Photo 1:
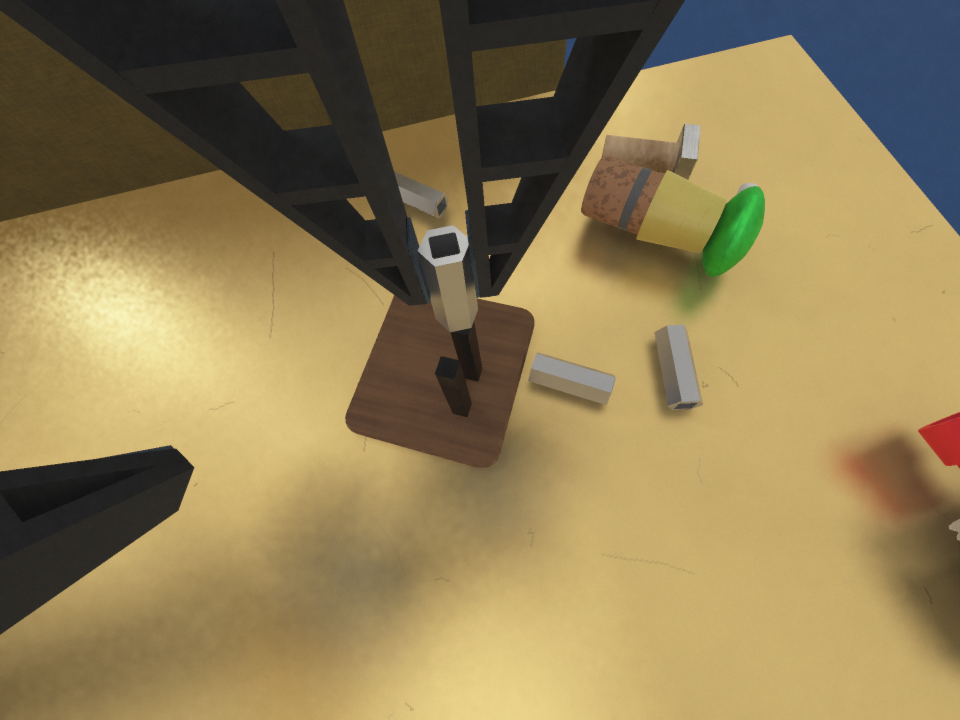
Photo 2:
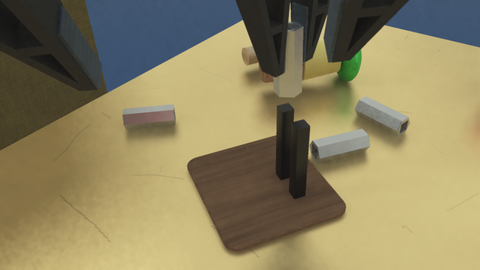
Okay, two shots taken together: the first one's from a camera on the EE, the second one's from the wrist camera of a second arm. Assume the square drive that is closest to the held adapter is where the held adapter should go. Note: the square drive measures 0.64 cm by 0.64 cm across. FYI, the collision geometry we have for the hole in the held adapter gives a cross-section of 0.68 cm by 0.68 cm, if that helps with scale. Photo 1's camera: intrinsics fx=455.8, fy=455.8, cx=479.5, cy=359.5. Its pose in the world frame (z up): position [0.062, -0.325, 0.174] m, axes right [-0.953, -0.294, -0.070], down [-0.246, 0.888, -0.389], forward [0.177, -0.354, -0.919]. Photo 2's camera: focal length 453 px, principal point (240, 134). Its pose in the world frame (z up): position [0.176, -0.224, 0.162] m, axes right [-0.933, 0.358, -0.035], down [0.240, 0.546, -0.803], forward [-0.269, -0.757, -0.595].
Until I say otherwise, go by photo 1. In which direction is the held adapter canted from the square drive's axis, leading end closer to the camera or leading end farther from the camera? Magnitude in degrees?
2.9° closer
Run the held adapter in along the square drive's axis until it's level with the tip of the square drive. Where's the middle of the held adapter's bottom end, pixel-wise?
(460, 329)
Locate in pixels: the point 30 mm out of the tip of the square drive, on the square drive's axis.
(449, 270)
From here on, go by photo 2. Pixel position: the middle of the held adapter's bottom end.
(287, 92)
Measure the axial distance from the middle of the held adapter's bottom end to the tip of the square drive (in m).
0.0093
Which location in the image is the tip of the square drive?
(285, 107)
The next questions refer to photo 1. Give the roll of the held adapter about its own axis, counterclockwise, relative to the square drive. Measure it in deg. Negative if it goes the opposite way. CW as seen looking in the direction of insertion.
28.5
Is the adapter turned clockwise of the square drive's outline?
No.
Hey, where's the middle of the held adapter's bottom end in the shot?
(457, 314)
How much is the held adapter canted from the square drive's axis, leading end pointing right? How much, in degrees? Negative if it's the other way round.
-1.7
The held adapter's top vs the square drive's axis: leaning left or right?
Right
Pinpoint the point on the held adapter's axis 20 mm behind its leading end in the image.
(449, 273)
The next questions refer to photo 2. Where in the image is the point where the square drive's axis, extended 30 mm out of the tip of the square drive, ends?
(287, 49)
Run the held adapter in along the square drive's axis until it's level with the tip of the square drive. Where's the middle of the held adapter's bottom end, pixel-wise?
(287, 109)
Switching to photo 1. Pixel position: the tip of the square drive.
(461, 324)
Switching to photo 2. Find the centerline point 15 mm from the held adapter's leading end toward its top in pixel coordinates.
(287, 61)
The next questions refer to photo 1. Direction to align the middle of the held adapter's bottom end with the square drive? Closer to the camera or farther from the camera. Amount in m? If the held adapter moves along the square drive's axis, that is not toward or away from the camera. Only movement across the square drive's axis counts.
0.0014 m farther
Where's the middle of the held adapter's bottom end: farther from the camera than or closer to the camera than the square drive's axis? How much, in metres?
0.0014 m closer
